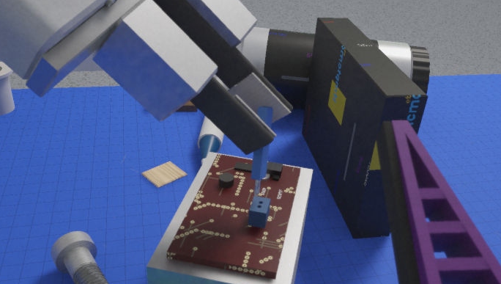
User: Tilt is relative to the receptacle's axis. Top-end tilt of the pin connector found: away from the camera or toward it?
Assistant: The top end is tilted 22° away from the camera.
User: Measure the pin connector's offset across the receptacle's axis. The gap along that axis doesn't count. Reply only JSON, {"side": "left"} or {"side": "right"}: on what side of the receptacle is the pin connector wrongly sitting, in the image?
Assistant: {"side": "left"}
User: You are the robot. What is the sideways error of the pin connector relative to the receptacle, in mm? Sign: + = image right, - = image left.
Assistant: -2 mm
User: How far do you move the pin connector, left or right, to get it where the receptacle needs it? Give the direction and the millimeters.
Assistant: 2 mm right
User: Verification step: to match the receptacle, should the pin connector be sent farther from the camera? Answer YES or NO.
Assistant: NO
